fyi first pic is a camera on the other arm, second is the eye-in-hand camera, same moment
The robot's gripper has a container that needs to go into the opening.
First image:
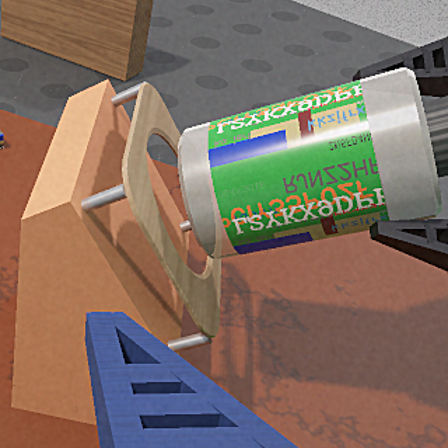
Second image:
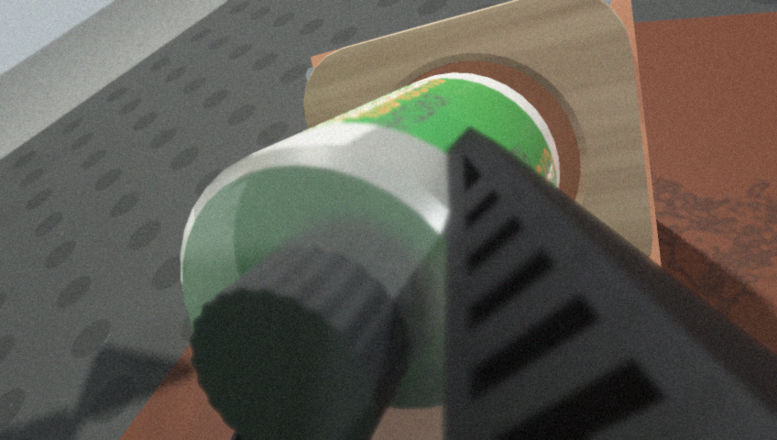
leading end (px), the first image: (197, 195)
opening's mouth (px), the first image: (181, 202)
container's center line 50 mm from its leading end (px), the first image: (332, 163)
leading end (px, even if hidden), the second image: (458, 172)
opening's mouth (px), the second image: (468, 171)
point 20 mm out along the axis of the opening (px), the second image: (451, 184)
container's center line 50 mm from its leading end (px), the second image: (396, 245)
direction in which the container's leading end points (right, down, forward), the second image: [0.36, -0.36, 0.86]
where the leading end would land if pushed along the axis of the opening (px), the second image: (464, 167)
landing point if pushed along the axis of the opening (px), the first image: (180, 201)
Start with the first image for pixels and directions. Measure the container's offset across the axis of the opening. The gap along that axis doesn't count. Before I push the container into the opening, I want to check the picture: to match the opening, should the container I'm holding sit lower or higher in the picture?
lower
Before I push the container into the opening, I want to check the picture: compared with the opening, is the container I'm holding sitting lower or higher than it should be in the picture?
higher
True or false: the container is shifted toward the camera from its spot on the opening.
True
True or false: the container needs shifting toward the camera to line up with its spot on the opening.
False
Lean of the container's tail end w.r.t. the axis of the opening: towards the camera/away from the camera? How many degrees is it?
away, 1.2°
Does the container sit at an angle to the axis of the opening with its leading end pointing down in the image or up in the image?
up
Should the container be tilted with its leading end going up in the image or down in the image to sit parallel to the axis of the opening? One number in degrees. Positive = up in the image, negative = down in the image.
-6.3
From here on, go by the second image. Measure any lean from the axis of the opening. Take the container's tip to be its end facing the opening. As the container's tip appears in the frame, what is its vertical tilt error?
Tip tilted up
